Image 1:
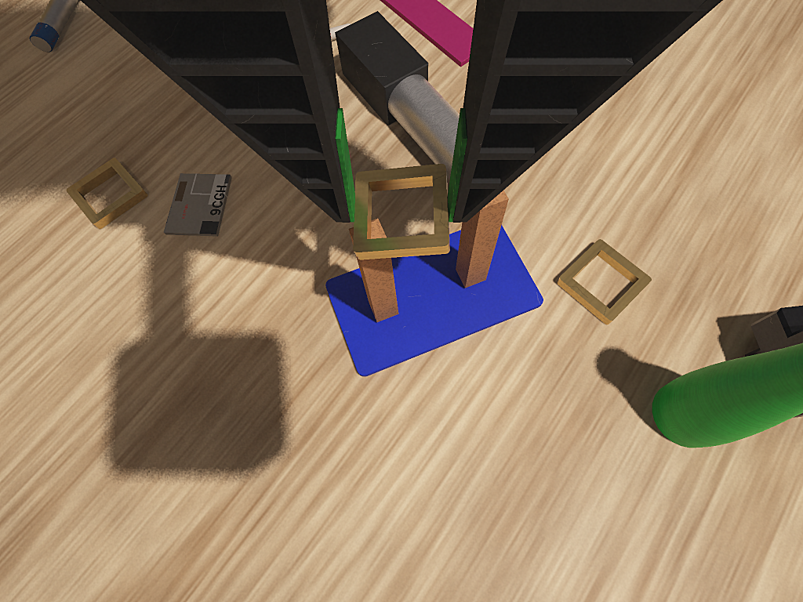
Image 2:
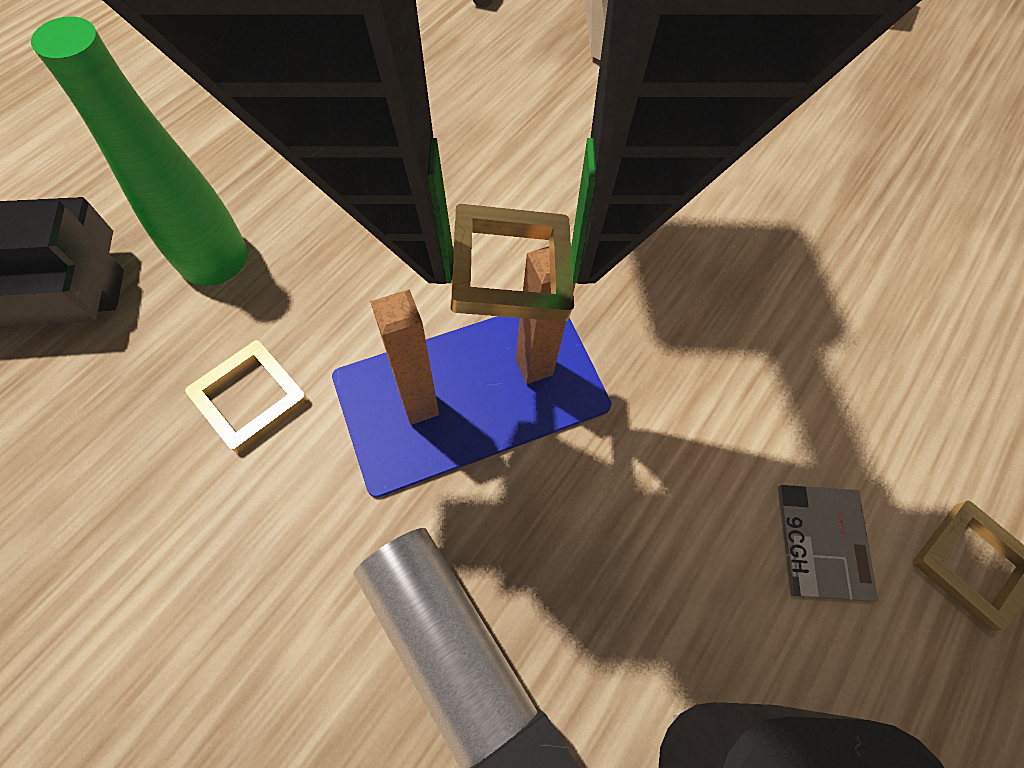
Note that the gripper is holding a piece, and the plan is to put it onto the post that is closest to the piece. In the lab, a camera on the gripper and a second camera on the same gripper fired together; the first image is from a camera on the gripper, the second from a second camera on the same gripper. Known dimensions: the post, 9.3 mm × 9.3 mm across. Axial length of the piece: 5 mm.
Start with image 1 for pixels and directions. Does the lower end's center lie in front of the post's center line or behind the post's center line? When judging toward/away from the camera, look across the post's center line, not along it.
Behind
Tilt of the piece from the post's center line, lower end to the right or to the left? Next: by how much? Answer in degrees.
Right, 7°
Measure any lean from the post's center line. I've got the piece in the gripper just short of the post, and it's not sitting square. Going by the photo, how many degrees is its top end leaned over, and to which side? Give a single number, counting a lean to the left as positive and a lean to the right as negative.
7°
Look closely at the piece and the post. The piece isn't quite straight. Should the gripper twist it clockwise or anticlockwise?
anticlockwise
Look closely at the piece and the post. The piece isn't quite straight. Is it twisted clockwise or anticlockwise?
clockwise
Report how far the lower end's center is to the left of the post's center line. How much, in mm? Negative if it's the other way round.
-10.6
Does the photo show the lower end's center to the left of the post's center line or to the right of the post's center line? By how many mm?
Right, 10.6 mm
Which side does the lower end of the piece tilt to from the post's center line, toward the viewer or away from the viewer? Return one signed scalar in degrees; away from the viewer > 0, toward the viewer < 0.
1
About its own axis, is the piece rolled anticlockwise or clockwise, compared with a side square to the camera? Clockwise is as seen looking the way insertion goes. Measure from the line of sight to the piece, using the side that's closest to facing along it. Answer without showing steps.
Clockwise
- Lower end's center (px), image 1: (402, 216)
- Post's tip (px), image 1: (368, 233)
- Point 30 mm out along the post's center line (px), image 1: (354, 167)
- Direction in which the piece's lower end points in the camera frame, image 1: [0.15, 0.35, 0.93]
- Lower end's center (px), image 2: (510, 268)
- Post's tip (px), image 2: (553, 259)
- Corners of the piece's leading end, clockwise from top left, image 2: (454, 217), (564, 228), (569, 322), (450, 313)
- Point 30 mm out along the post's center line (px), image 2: (569, 165)
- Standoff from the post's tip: 2.0 mm
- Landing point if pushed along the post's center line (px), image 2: (509, 273)
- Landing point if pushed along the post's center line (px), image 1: (403, 219)
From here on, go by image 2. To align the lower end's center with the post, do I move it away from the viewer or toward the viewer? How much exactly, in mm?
Away, 5.5 mm
